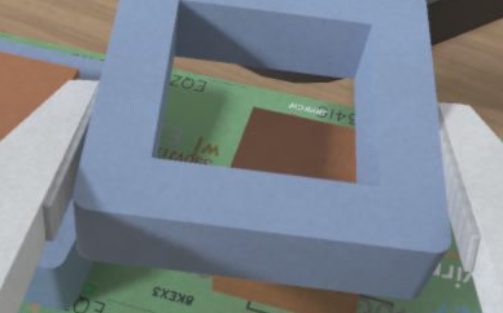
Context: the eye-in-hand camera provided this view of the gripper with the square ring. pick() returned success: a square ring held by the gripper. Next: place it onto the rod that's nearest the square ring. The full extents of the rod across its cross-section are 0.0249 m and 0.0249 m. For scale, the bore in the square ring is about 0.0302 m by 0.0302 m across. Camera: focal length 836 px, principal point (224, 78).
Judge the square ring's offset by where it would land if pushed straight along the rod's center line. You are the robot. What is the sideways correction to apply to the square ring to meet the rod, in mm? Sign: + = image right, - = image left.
+7.8 mm
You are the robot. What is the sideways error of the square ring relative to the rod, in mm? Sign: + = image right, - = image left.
-7.8 mm
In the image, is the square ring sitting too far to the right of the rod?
No
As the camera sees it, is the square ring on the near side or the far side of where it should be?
the near side
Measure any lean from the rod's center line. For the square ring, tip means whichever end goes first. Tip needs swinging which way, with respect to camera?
Toward the camera.
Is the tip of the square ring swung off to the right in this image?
No.
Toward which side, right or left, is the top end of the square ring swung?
right
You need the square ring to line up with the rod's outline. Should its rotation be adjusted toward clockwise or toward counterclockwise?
It should be adjusted toward clockwise.
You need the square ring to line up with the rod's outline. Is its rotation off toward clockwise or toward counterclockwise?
It's off toward counterclockwise.
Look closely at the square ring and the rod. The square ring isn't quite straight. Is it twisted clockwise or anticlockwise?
anticlockwise
